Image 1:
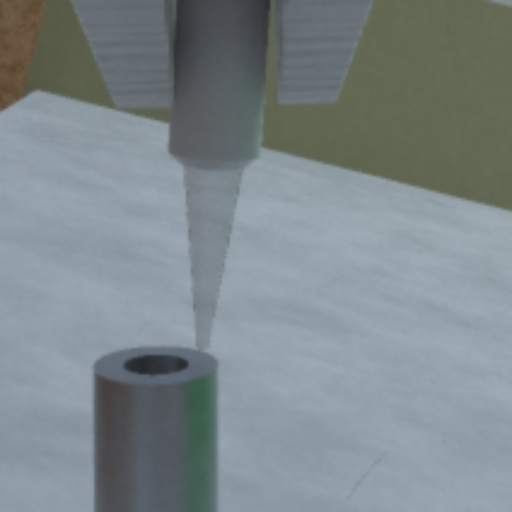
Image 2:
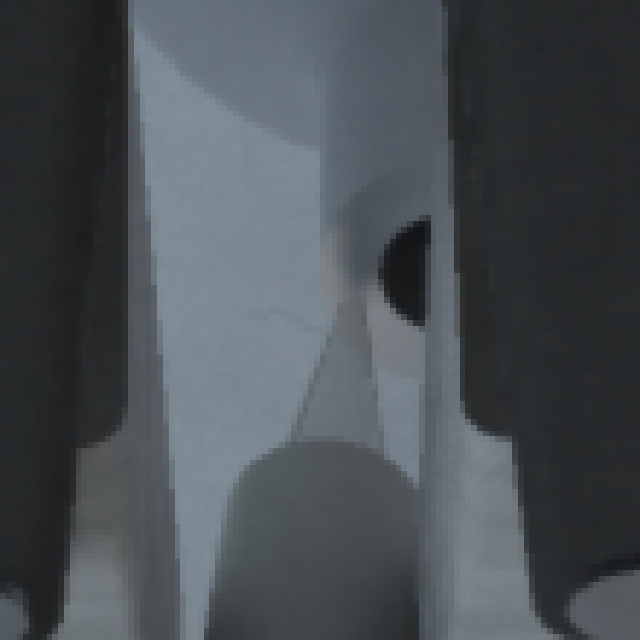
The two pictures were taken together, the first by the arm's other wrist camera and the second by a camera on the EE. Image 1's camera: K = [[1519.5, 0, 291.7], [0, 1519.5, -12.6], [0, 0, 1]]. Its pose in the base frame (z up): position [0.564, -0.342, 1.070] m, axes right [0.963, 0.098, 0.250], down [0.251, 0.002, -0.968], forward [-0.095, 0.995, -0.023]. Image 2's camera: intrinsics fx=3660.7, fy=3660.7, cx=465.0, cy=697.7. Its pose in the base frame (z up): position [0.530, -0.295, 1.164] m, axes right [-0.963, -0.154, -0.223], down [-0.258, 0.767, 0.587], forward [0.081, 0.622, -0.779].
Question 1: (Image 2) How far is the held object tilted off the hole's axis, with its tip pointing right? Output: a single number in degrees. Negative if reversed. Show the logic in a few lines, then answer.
Tip at [352, 307]
20 mm back along its center line: [321, 567]
If it were straight, that would be at [354, 567]
The difference has a component of 32.5 px left
At about 26.33 px/mm, that's 32.5 / 26.33 = 1.2 mm
Its tail end leans asin(1.2 / 20) = 3° that way, so its tip points right
Final answer: 3
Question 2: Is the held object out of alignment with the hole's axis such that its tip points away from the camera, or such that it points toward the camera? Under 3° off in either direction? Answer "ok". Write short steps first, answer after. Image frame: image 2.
Tip at [352, 307]
20 mm back along its center line: [321, 567]
If it were straight, that would be at [354, 567]
The difference has a component of 0.7 px toward the camera
At about 21.97 px/mm, that's 0.7 / 21.97 = 0.0 mm
Its tail end leans asin(0.0 / 20) = 0° that way
Final answer: ok
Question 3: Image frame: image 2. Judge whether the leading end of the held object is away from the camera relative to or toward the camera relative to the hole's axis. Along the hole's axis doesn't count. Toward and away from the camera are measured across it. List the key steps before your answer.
Image 2: tip at [352, 307], hole at [446, 273]
Image 1: tip at [202, 348], hole at [155, 364]
Let g be the gap along the axis, d the offset away from image 2's camera, and s the offset to the right in image 2
s ≈ -4.0 mm
In image 2 it looks 1.2 mm out along the axis: 0.48 g + 0.87 d + 0.02 s = 1.2
In image 1 it looks 1.3 mm out along the axis: 0.95 g + 0.3 d + 0.01 s = 1.3
Solving: g = 1.1 mm, d = 0.8 mm
Final answer: away
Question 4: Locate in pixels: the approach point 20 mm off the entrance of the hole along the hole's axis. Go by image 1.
[155, 134]
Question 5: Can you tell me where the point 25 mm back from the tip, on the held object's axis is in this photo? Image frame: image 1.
[219, 63]
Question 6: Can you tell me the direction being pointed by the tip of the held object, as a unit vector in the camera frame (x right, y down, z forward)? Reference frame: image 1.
[-0.06, 1.00, 0.06]
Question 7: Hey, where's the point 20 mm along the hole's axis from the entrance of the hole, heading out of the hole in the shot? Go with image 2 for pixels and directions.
[458, 529]
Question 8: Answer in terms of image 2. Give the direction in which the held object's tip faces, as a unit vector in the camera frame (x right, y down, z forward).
[0.03, -0.58, 0.81]
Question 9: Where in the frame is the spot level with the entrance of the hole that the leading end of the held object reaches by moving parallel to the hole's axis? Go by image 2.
[352, 294]
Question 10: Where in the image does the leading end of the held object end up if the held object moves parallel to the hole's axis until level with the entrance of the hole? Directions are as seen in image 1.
[202, 360]
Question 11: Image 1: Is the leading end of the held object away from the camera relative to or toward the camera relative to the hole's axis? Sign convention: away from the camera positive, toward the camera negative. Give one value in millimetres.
0.9
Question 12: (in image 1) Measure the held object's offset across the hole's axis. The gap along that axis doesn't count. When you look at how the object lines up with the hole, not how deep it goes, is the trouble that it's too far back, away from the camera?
Yes
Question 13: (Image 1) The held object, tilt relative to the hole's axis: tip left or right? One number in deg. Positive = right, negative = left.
-4
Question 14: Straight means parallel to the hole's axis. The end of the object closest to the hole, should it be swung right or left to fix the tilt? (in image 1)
It should be swung right.
